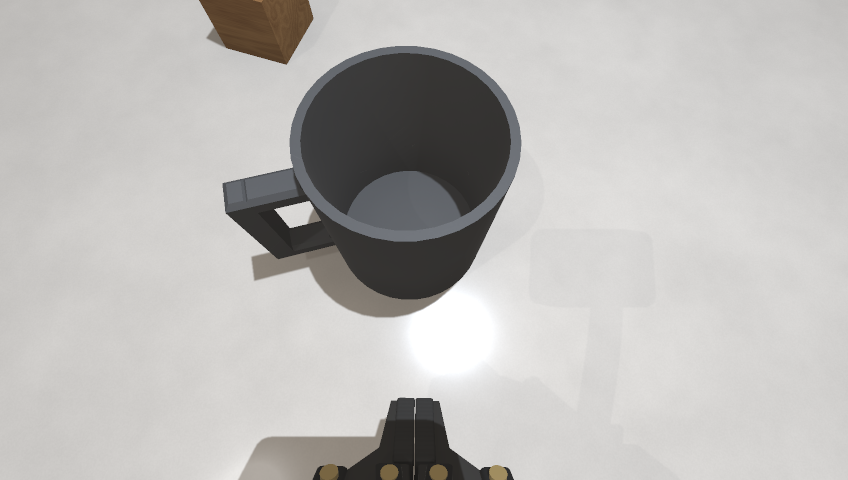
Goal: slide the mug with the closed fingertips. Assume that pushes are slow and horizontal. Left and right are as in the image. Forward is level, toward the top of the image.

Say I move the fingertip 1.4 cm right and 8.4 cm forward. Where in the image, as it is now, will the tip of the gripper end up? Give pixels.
[450, 192]

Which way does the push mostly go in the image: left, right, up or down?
up

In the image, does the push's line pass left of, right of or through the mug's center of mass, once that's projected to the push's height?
Right of it

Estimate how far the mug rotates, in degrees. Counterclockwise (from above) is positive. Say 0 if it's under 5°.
29

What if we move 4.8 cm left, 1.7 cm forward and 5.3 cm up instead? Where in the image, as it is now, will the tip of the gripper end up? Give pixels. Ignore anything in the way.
[190, 355]

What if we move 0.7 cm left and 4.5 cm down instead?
[398, 408]

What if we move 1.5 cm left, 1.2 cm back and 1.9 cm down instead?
[374, 448]
